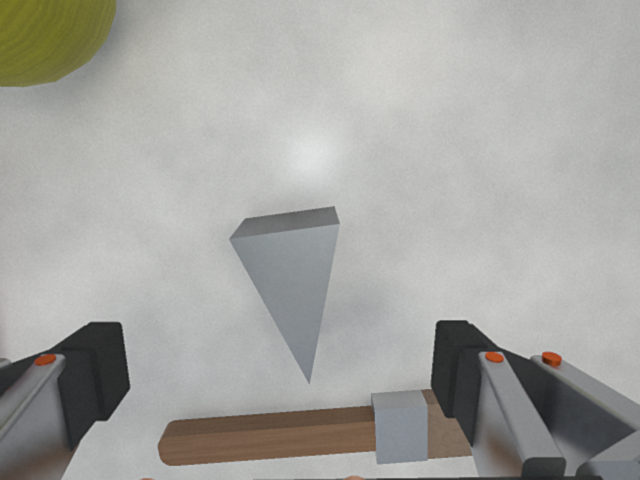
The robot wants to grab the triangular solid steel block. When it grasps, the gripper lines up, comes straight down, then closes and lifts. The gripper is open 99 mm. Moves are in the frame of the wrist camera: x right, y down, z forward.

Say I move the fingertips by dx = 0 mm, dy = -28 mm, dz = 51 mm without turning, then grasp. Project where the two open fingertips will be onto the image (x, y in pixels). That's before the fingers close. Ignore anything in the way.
(180, 261) and (400, 260)

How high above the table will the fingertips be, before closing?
7 mm

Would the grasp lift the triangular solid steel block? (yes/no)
yes
